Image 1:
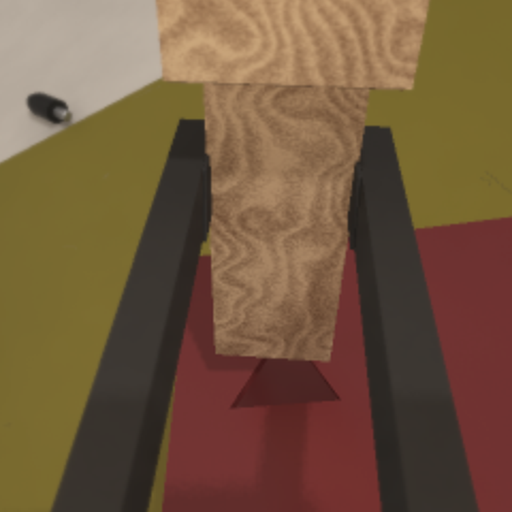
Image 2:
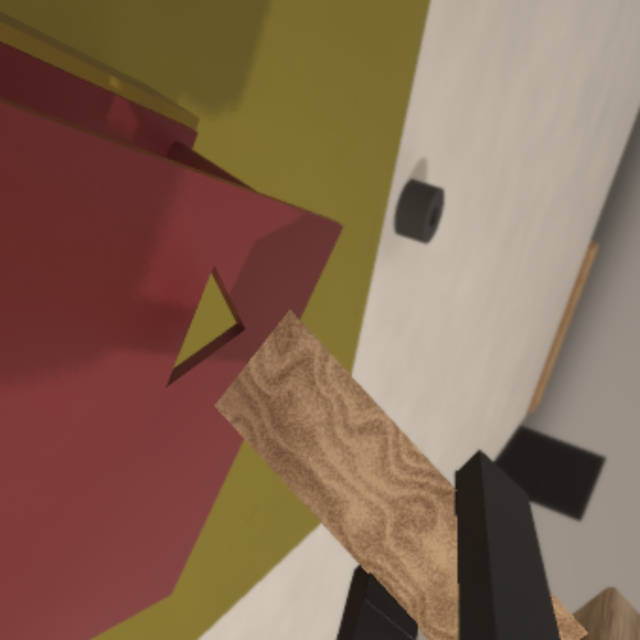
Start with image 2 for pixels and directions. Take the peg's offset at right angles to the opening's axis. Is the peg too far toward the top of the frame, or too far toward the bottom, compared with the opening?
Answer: Too far toward the top
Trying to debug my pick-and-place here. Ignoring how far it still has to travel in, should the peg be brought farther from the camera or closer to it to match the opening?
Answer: Closer
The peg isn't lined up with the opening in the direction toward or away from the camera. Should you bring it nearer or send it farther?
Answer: Nearer
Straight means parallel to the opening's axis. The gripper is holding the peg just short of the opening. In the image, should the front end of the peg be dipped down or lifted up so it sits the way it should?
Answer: down
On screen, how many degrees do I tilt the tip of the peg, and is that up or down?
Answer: 13°, down
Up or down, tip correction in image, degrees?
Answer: Down 13°
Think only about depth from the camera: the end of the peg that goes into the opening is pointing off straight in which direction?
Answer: Toward the camera
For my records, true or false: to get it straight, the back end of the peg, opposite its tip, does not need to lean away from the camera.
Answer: True
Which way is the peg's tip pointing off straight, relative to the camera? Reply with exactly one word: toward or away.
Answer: toward
